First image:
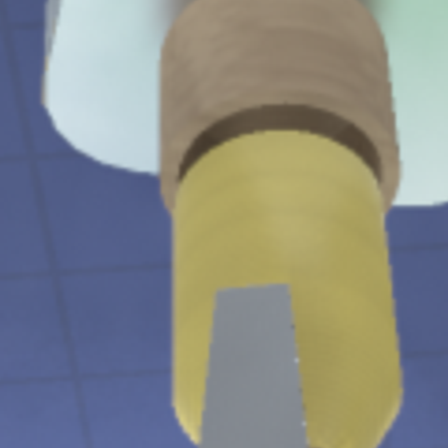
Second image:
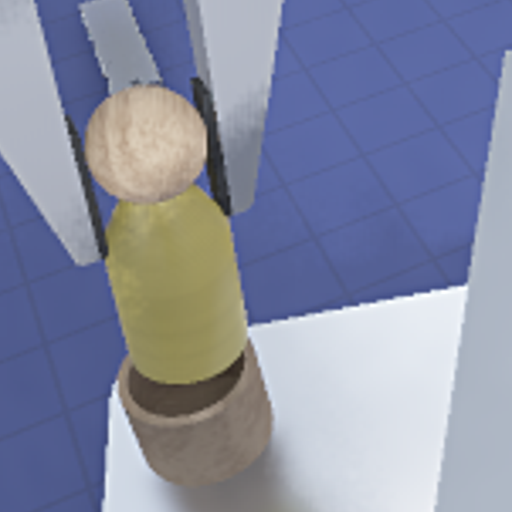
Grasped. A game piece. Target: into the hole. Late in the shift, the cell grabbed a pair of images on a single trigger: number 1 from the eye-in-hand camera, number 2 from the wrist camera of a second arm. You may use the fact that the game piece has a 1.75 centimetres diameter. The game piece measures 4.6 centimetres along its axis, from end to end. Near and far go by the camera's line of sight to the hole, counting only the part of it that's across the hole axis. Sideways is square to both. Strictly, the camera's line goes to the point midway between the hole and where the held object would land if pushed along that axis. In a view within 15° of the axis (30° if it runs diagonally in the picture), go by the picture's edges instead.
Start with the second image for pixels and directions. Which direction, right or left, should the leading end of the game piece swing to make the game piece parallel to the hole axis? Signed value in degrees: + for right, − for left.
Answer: 5

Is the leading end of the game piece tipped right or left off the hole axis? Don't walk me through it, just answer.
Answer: Left

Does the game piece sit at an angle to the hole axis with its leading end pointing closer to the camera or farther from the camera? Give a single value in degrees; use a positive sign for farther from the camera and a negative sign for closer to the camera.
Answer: 0

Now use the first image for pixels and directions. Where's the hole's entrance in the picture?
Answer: (280, 179)

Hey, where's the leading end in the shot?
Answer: (278, 207)

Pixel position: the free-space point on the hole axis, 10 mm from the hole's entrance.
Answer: (285, 263)

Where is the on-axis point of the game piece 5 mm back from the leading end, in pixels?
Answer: (280, 247)

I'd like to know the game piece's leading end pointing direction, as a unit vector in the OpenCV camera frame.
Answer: [0.00, -0.65, 0.76]

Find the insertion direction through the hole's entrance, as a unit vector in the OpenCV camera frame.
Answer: [-0.01, -0.70, 0.71]

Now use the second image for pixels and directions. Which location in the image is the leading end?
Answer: (189, 341)

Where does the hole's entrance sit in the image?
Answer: (186, 369)

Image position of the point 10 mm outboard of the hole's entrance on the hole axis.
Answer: (171, 325)

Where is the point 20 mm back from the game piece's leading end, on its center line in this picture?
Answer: (168, 243)

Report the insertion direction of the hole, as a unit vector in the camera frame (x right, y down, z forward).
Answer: [0.07, 0.77, 0.63]

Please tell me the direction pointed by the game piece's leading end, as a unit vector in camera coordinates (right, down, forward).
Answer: [0.00, 0.80, 0.60]

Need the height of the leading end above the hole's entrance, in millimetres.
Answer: 5.2

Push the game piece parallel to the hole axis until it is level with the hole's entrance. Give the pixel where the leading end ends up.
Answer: (197, 363)

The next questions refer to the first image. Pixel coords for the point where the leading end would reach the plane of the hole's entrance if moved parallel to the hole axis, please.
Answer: (275, 164)
